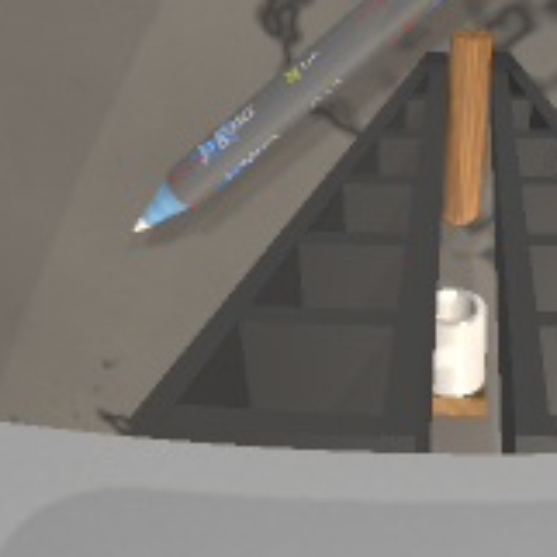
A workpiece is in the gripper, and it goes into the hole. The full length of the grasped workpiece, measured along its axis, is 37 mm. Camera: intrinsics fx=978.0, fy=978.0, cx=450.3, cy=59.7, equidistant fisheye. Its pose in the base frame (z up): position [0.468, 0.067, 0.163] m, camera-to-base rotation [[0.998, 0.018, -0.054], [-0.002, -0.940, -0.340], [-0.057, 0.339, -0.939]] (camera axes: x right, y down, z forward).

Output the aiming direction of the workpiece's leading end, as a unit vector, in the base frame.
[-0.06, -1.00, 0.02]

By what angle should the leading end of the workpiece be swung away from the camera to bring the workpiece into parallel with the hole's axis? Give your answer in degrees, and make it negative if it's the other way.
1

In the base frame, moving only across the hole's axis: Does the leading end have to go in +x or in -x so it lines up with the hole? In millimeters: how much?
-x, 1.0 mm

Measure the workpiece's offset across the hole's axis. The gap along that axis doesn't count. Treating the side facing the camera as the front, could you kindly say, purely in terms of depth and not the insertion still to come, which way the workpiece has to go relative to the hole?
Toward the front

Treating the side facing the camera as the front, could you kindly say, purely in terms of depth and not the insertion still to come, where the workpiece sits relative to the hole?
Behind it

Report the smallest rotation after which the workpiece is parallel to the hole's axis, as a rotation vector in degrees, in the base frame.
[1, 0, 3]

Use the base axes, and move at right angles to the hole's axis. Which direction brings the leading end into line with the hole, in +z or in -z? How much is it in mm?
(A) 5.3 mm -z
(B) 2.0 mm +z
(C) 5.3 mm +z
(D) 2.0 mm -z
B

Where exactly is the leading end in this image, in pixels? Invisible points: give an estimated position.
x=458, y=222

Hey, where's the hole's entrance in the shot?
x=452, y=305

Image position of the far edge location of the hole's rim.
x=452, y=292

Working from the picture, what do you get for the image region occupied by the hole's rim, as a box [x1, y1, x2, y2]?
[429, 292, 476, 319]

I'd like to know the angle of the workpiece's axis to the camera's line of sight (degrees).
62°

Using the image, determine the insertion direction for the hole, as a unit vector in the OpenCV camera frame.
[0.00, 0.94, 0.34]

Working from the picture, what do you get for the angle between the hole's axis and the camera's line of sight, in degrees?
56°

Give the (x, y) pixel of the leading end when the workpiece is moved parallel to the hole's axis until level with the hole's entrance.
x=458, y=300

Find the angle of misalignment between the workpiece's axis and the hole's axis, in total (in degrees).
3°
